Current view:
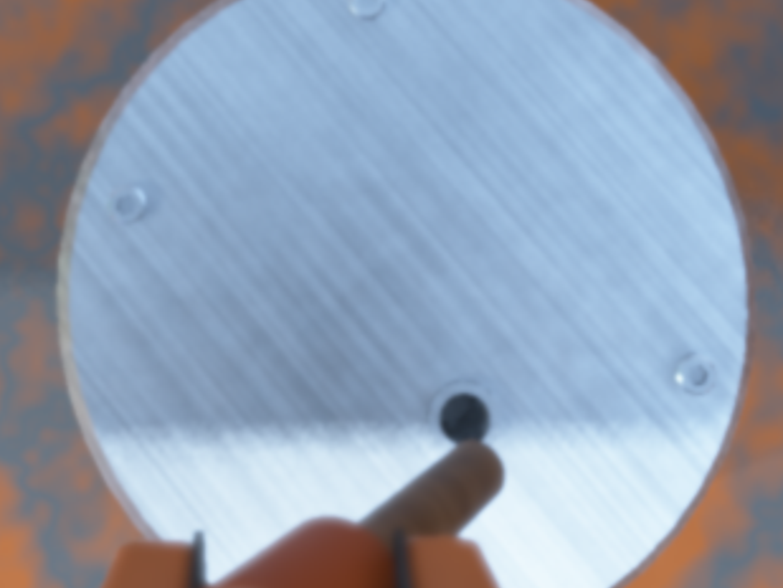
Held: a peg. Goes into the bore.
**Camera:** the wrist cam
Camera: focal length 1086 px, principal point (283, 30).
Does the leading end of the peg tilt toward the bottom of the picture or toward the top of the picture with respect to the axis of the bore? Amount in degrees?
up, 2°
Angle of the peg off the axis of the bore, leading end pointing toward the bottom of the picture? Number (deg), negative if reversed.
-2
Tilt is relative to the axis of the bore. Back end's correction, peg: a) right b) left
a
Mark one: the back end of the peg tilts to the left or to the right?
left
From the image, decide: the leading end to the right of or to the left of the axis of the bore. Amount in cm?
left, 0.21 cm
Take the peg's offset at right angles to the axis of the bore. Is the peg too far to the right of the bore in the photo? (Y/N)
N
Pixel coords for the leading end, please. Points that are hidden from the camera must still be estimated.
(478, 469)
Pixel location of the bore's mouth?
(465, 419)
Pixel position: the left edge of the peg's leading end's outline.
(458, 466)
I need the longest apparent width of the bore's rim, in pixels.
54 px
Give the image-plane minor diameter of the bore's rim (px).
51 px
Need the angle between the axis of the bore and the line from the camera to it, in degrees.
14°
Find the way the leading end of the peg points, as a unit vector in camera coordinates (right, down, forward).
[0.45, 0.10, 0.89]
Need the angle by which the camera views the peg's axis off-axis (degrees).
23°
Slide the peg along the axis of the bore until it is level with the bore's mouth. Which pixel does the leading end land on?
(447, 423)
